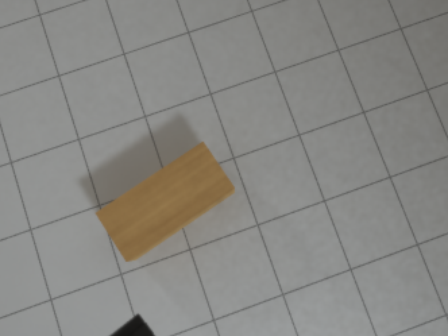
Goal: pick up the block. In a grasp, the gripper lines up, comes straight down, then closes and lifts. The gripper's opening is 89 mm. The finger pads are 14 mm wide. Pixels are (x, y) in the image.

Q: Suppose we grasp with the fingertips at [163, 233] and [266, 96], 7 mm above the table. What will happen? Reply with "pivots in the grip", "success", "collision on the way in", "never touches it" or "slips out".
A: collision on the way in
